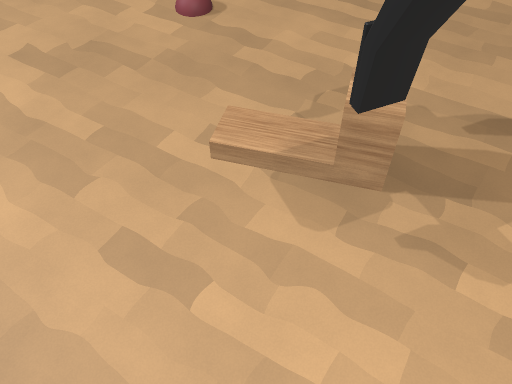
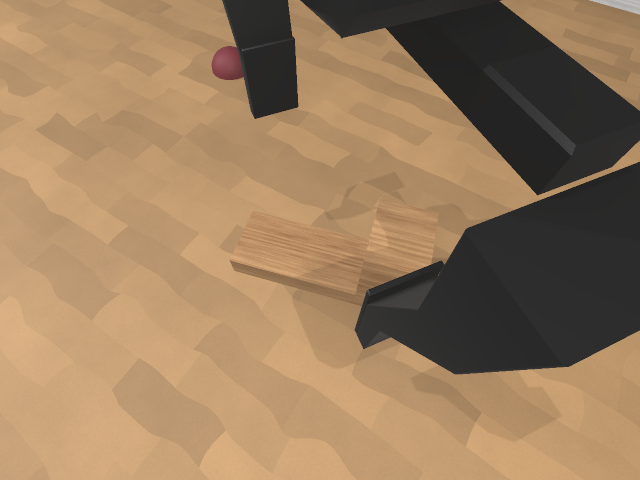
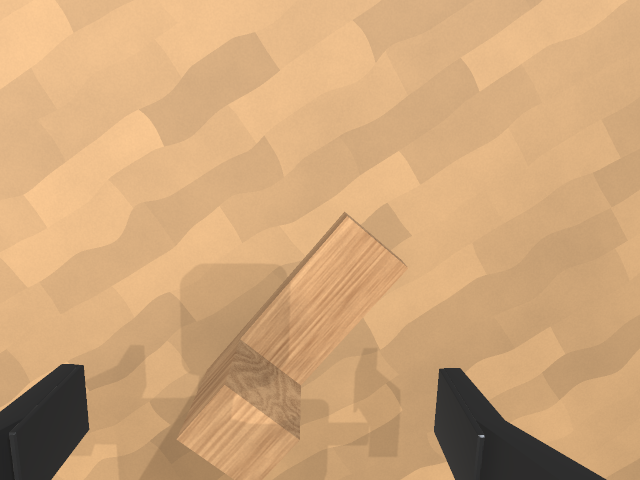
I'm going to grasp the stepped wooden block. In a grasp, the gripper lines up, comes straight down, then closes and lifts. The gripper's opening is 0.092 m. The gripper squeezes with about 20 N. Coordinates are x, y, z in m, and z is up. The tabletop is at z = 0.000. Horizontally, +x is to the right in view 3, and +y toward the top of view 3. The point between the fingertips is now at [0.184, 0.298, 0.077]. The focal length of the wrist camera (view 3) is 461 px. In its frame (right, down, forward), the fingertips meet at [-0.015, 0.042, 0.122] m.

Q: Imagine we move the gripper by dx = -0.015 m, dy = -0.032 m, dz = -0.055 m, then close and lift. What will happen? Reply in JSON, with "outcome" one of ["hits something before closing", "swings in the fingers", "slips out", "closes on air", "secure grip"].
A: {"outcome": "secure grip"}
